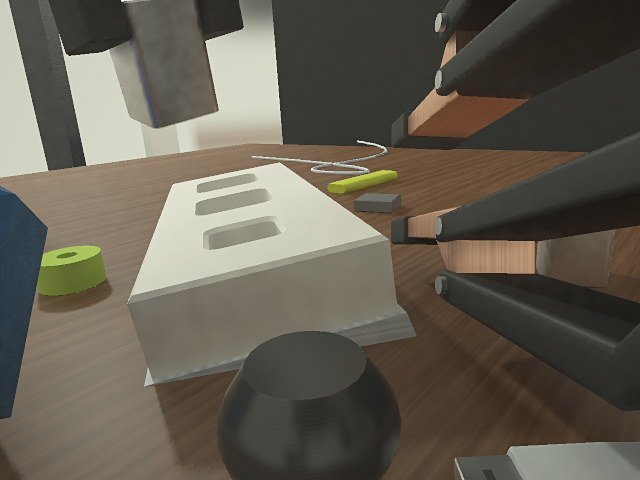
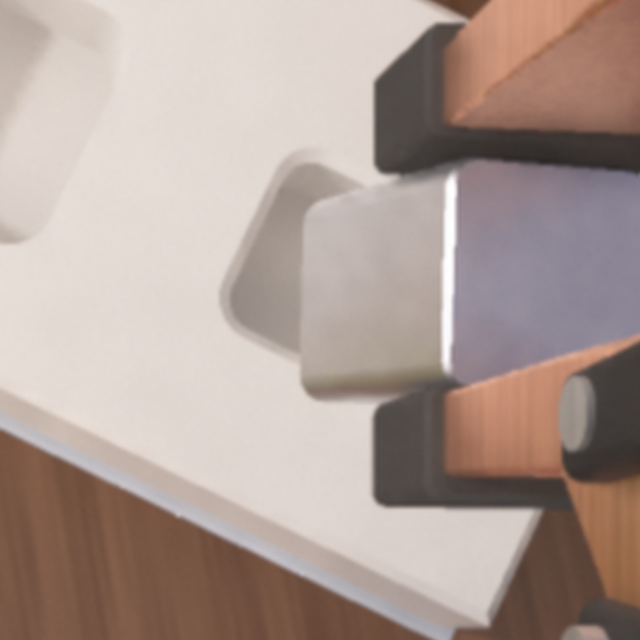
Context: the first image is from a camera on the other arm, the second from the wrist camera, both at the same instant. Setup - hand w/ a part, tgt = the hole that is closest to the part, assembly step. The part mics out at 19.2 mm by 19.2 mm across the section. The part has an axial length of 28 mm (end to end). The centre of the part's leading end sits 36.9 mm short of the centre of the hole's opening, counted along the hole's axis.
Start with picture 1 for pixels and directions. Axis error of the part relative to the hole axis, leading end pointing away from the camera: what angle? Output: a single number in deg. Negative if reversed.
+14
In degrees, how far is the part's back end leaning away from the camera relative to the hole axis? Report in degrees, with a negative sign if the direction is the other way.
-14
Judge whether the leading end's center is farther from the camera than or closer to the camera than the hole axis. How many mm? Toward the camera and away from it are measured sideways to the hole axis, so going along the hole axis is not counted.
1.0 mm closer
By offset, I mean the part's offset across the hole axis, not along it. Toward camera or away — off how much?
1.0 mm toward the camera.
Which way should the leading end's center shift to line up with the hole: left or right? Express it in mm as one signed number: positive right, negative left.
+11.0
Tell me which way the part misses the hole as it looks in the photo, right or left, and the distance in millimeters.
Left, 11.0 millimeters
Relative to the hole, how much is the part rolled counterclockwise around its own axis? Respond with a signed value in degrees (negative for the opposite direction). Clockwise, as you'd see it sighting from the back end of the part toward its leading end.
+25
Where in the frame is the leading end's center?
[174, 114]
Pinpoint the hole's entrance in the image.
[242, 231]
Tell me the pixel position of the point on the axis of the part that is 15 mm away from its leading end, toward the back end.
[159, 56]
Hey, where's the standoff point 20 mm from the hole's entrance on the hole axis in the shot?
[228, 166]
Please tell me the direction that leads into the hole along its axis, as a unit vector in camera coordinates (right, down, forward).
[0.16, 0.93, 0.32]
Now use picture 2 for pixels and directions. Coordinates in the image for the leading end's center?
[390, 305]
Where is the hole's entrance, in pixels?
[343, 271]
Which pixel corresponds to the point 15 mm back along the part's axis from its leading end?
[469, 292]
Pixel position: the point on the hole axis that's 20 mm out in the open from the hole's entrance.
[385, 235]
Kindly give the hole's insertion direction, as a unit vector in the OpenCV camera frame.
[-0.08, 0.05, 1.00]
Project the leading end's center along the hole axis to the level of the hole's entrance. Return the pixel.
[312, 359]
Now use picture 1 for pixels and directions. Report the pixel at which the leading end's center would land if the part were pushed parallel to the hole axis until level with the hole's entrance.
[207, 240]
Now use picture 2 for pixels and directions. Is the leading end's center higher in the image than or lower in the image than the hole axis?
Lower
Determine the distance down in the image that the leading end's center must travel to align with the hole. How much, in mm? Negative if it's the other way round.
-10.4
